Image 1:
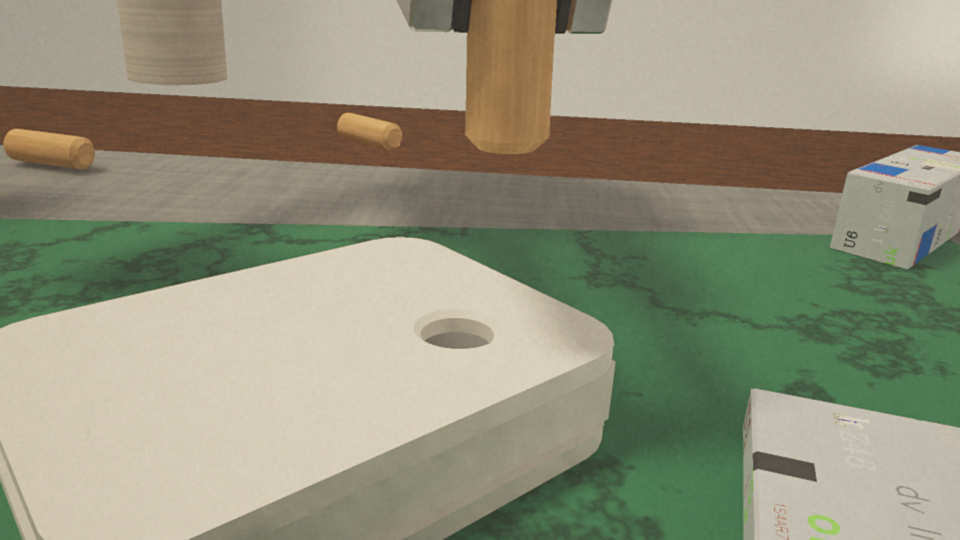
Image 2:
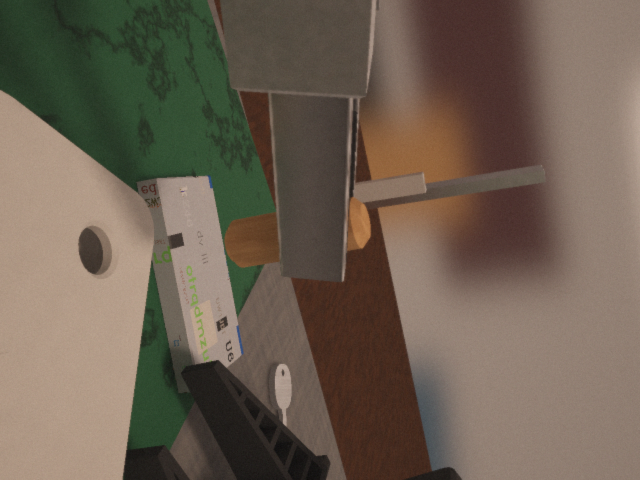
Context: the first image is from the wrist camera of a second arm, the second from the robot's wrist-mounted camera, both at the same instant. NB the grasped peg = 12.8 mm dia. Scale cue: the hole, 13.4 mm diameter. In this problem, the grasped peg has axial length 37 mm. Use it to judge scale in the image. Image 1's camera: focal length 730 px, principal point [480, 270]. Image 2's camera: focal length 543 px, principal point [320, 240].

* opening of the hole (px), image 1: [457, 327]
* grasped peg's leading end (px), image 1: [506, 148]
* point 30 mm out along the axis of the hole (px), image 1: [463, 165]
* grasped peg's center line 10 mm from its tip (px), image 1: [508, 81]
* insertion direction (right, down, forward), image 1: [-0.04, 0.92, 0.38]
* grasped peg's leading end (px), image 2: [232, 244]
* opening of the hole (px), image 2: [99, 249]
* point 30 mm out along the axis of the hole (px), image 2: [198, 234]
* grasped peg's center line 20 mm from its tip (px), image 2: [302, 232]
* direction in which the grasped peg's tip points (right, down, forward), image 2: [-0.94, 0.16, 0.32]
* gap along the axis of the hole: 35 mm
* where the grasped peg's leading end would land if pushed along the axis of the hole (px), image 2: [122, 260]
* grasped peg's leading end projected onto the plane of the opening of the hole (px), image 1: [495, 348]
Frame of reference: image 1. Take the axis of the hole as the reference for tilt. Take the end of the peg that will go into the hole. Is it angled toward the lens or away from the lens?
Toward the lens
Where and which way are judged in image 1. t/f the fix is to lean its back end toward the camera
true
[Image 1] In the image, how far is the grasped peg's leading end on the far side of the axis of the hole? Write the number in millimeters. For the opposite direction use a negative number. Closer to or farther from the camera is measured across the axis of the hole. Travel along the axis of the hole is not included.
-7
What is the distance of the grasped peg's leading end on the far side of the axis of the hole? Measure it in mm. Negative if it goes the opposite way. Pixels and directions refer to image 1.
-7
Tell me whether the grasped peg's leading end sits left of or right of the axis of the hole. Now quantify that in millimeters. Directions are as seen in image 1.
7 mm right
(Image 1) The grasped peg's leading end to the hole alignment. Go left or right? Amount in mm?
7 mm left
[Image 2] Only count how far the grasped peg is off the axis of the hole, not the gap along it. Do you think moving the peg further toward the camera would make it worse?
No
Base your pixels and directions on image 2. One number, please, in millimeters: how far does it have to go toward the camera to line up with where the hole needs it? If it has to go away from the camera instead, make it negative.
+9 mm
